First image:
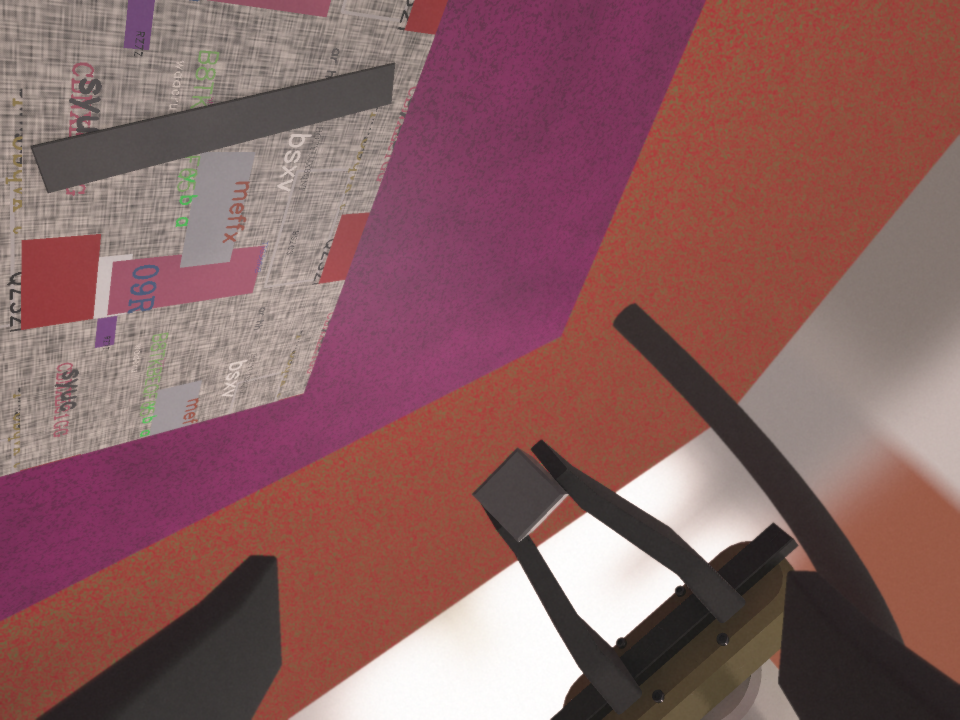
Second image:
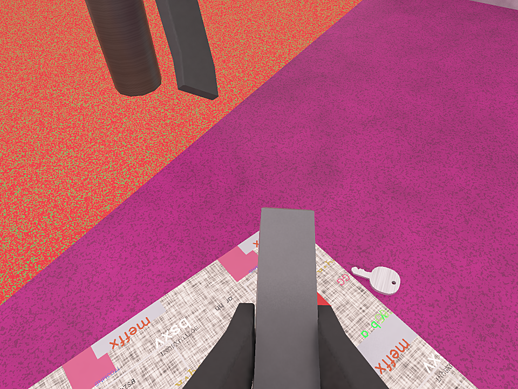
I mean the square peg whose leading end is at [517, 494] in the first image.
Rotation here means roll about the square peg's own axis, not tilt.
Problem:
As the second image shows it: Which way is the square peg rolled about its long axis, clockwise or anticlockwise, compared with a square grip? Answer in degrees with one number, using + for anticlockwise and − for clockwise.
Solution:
-4
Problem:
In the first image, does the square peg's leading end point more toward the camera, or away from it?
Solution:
toward
